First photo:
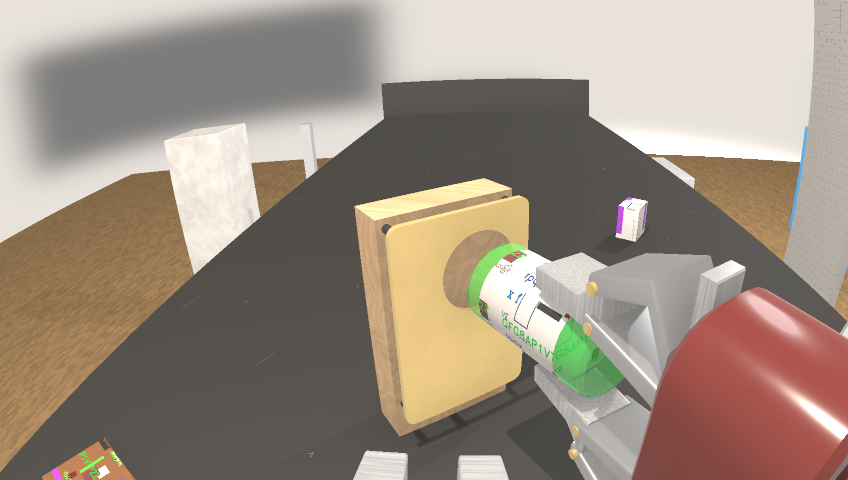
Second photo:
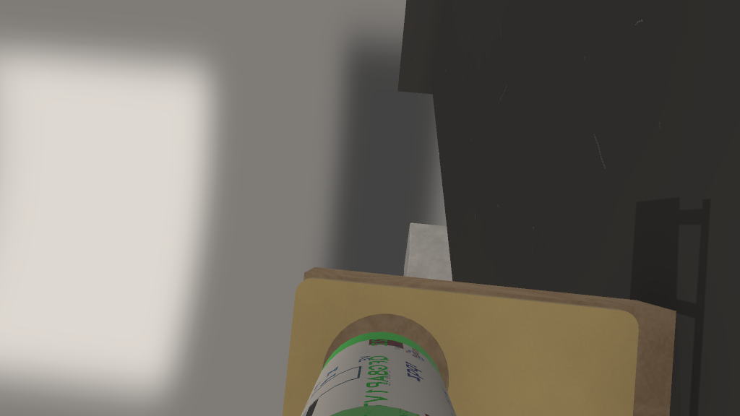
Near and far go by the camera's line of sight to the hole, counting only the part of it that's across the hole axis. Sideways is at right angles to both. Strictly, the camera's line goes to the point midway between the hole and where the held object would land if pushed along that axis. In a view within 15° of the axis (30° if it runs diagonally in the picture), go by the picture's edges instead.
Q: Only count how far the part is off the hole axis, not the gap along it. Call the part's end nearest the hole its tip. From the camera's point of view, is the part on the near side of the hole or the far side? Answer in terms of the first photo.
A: The near side.

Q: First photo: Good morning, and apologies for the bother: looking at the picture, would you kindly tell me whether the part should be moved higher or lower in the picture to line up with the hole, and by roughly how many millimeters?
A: Lower, by 1 mm

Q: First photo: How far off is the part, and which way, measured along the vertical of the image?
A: 1 mm toward the top

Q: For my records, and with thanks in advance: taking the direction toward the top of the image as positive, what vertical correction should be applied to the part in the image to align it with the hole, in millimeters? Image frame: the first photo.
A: -1 mm
